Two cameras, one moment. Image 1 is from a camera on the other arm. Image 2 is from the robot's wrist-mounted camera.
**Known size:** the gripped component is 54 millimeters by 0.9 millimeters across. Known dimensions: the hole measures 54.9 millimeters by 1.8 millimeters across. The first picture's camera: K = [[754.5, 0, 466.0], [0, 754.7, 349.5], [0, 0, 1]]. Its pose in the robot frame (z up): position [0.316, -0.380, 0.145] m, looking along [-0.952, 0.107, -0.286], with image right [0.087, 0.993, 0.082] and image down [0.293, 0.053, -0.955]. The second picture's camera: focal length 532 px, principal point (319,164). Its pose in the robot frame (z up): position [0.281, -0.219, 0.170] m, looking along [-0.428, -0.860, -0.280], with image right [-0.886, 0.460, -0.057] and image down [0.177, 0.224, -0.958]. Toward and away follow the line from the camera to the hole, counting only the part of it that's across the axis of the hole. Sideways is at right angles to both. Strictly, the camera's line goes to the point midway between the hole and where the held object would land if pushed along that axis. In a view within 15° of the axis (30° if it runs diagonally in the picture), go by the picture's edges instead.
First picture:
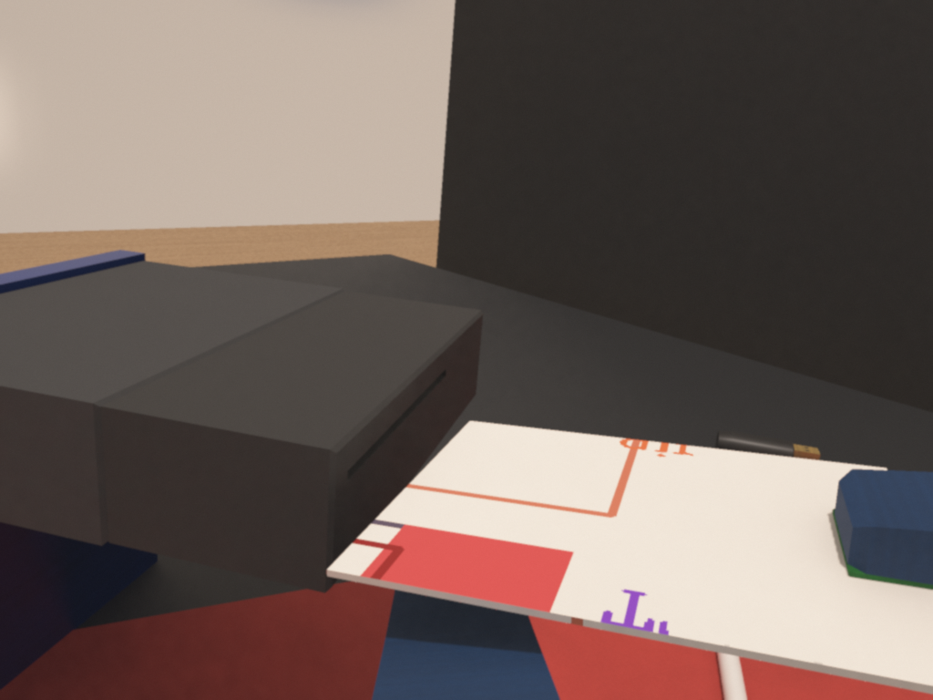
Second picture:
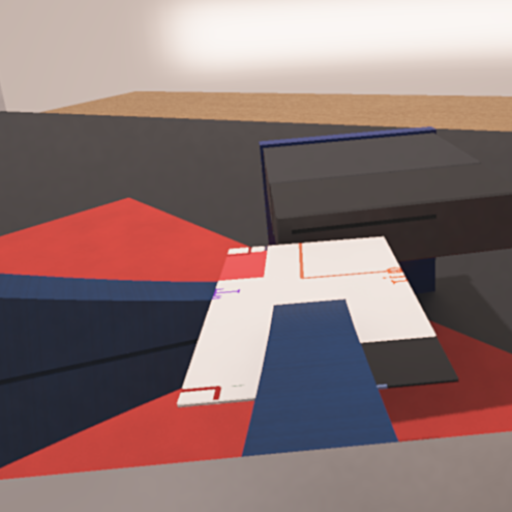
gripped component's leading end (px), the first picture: (412,482)
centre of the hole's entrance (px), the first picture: (405,414)
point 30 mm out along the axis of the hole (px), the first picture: (567,442)
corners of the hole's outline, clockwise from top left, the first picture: (445,368), (445,376), (348,480), (349,469)
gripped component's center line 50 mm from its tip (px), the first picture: (758,531)
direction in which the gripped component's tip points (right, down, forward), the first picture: [-0.95, -0.08, 0.32]
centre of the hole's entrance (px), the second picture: (365,224)
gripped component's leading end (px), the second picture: (307,244)
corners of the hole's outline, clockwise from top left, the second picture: (293,229), (435,214), (435,218), (293,234)
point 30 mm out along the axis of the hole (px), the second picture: (386,259)
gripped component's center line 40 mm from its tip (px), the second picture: (311,292)
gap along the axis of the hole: 8.9 mm
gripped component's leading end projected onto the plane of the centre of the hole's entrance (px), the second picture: (304,234)
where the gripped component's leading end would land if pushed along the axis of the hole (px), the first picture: (358,471)

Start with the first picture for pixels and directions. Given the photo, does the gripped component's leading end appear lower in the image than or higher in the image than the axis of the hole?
lower

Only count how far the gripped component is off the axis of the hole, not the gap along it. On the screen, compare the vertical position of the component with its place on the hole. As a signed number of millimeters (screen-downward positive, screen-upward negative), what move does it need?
-10.9 mm

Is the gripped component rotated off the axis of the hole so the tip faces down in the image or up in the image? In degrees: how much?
down, 2.9°

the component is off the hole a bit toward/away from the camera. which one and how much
toward, 20.3 mm

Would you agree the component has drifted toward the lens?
Yes

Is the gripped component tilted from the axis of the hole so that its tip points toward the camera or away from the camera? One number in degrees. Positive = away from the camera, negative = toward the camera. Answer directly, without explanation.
6.7

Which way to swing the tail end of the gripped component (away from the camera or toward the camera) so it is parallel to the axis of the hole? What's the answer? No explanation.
away

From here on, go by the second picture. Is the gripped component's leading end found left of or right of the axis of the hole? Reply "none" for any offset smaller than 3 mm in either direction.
left

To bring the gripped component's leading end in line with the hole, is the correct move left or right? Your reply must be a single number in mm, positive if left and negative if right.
-22.1
